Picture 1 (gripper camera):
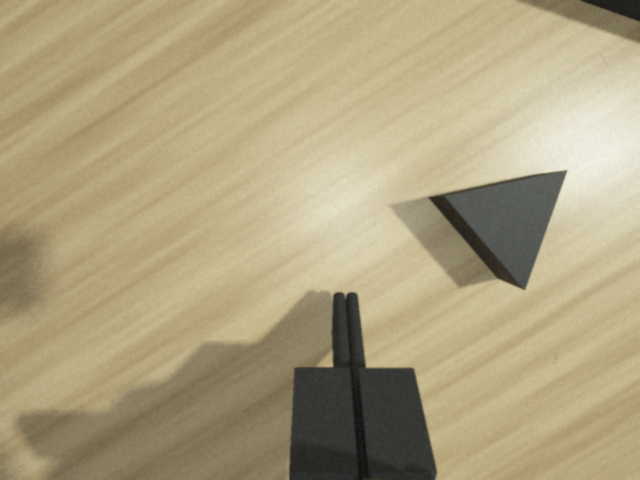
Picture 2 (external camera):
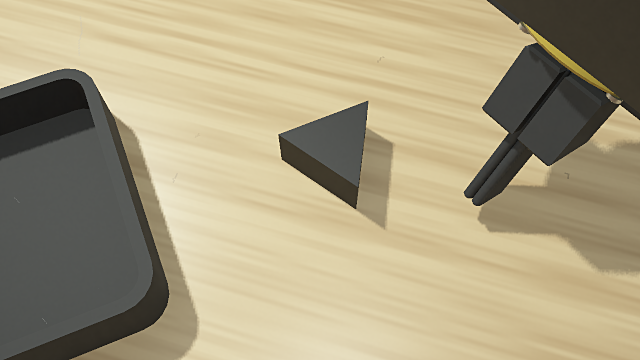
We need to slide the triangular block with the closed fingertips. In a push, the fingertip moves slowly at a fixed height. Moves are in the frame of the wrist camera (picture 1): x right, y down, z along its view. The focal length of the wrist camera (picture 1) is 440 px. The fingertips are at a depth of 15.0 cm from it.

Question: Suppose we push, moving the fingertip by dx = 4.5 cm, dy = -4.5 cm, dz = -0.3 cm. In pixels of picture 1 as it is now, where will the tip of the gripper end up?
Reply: (479, 180)

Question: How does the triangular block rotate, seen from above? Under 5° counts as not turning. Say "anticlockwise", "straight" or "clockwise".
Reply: clockwise
